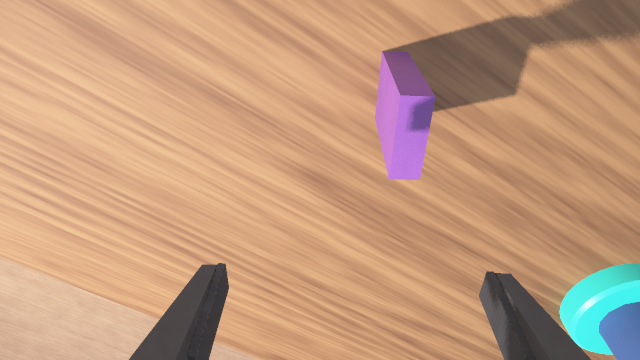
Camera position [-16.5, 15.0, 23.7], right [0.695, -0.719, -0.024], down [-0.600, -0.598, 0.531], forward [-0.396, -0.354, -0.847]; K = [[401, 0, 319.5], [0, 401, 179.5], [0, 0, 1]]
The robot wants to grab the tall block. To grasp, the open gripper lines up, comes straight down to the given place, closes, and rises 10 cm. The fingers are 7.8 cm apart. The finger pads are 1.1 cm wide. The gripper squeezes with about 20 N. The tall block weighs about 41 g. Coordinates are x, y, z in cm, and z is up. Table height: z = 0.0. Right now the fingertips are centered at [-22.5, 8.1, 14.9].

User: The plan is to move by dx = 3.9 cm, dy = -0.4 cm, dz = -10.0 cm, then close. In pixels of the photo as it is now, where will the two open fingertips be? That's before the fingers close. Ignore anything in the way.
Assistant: [328, 87] and [489, 91]

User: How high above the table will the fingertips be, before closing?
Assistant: 4.9 cm

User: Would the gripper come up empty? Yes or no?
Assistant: No

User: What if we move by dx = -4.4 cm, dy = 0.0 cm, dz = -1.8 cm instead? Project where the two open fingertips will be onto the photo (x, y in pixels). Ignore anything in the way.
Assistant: [170, 297] and [370, 304]

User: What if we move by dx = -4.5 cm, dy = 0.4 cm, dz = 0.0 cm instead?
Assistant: [139, 335] and [363, 342]

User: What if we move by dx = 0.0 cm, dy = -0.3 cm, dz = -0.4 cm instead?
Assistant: [238, 271] and [483, 278]

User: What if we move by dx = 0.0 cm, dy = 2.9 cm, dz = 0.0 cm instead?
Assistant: [146, 223] and [423, 231]

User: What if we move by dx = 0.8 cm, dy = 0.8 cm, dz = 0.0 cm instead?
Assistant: [223, 248] and [490, 256]

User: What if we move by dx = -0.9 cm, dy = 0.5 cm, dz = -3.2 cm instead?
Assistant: [220, 220] and [426, 226]

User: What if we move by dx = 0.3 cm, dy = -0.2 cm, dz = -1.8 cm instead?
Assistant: [248, 235] and [475, 241]
